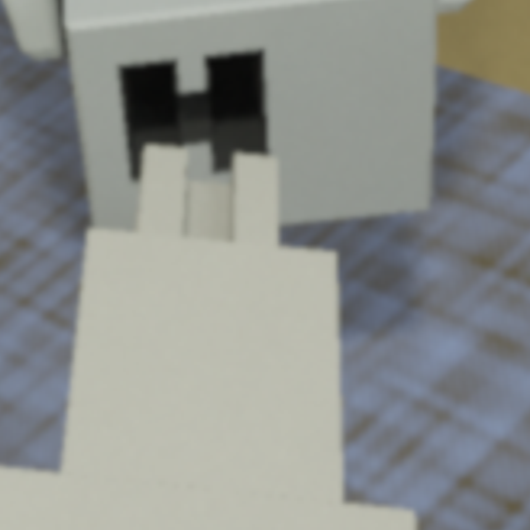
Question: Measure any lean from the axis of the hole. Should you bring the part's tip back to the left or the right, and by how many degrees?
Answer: The left, 5°
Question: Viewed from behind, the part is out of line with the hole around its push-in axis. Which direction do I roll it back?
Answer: Counterclockwise
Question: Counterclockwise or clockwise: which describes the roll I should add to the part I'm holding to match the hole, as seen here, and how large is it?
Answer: Counterclockwise, 11°.
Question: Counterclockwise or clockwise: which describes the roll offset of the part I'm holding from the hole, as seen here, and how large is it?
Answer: Clockwise, 11°.
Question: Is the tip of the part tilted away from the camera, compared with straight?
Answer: No
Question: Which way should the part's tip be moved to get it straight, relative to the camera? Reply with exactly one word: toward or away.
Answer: away
